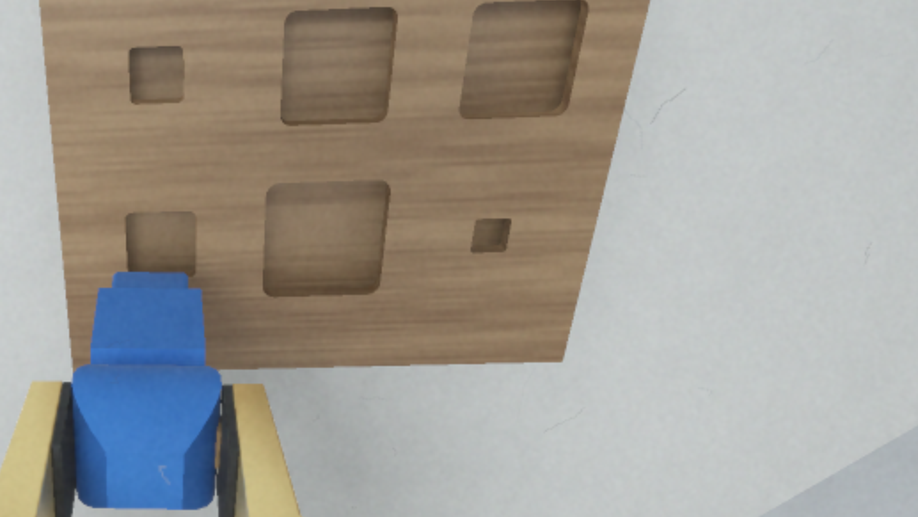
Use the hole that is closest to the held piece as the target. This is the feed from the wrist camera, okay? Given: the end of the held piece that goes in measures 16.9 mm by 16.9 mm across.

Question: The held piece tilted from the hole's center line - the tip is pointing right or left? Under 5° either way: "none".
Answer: none
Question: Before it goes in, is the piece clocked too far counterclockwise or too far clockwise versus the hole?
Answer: clockwise
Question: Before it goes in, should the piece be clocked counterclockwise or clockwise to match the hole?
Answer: counterclockwise
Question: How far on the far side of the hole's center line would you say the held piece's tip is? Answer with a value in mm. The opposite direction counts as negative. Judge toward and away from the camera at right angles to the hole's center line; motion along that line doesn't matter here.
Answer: 3.2
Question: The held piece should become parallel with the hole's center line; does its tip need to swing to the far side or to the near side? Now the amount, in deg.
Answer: Far side, 1°
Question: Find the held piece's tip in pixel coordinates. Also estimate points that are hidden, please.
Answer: x=150, y=304
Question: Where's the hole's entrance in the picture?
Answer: x=161, y=245
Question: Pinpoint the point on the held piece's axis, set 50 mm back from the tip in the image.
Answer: x=146, y=426
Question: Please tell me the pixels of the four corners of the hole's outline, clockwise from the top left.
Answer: x=124, y=213, x=196, y=210, x=196, y=277, x=127, y=279
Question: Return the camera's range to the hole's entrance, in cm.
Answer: 23.7 cm
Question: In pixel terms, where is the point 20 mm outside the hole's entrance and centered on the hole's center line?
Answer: x=160, y=277
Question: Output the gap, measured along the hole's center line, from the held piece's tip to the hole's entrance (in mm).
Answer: 28.2 mm
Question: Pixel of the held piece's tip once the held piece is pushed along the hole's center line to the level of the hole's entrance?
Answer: x=151, y=257
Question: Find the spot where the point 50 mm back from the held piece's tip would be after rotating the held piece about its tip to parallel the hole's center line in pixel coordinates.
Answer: x=146, y=421
